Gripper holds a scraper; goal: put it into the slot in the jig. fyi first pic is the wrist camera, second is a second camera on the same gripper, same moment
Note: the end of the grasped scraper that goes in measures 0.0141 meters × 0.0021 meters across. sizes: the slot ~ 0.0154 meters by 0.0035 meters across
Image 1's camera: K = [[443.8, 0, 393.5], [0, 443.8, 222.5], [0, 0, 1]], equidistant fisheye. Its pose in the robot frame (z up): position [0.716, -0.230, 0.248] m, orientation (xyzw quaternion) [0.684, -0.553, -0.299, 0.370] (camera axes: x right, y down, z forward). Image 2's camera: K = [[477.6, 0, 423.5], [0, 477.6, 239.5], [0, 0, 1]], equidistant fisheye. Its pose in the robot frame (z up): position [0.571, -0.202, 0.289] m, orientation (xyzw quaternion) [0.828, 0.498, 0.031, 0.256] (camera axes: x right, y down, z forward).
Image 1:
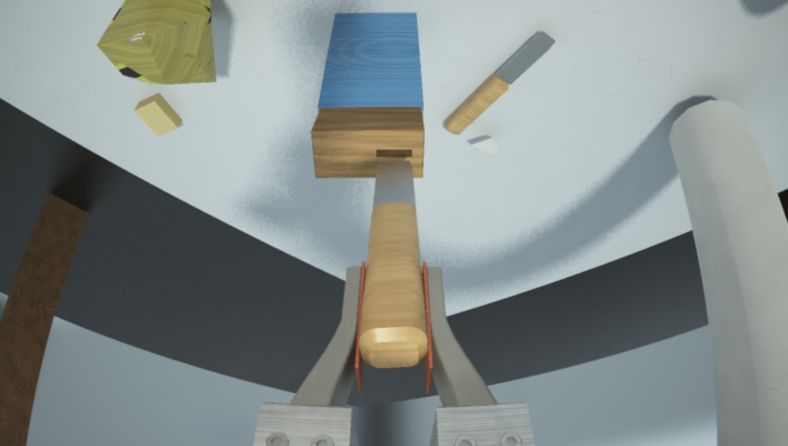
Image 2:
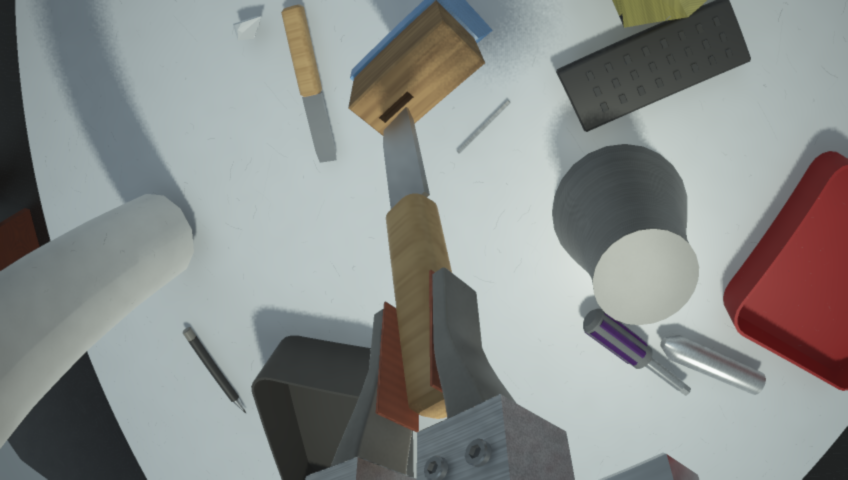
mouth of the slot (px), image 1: (394, 153)
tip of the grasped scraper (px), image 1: (394, 163)
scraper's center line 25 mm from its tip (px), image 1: (394, 188)
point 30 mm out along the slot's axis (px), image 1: (394, 189)
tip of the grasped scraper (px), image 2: (395, 119)
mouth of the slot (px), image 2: (396, 107)
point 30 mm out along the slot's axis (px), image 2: (396, 149)
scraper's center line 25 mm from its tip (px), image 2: (402, 162)
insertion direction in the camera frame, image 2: [-0.05, -0.68, 0.73]
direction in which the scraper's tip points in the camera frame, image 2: [-0.13, -0.73, 0.67]
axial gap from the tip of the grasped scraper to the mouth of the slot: 9 mm
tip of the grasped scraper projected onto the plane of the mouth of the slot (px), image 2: (395, 107)
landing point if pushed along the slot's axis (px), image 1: (394, 153)
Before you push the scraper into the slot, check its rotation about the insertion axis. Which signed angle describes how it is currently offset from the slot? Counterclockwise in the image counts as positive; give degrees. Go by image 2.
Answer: +5°
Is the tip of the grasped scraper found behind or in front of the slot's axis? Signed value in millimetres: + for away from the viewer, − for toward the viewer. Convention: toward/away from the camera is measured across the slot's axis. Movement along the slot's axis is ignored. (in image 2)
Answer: 0
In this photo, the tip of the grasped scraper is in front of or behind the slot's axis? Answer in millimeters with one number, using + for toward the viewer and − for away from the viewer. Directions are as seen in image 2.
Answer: 0
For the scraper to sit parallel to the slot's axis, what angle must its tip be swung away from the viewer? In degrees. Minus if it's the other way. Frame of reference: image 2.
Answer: 5
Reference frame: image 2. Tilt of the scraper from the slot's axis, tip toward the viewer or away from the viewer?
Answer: toward
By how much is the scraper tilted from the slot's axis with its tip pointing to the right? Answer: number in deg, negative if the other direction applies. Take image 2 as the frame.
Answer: -5
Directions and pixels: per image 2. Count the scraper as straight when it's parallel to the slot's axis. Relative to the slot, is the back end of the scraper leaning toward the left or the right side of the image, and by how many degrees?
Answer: Toward the right side, 5 degrees
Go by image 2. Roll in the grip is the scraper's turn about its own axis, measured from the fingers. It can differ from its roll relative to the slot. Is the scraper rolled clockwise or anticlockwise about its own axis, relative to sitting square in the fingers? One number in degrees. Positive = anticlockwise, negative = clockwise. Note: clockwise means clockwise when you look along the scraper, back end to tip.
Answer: 5
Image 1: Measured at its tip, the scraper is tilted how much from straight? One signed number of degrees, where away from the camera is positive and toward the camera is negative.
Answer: +7°
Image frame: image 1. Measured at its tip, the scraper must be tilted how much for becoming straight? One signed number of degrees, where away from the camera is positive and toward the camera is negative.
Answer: -7°
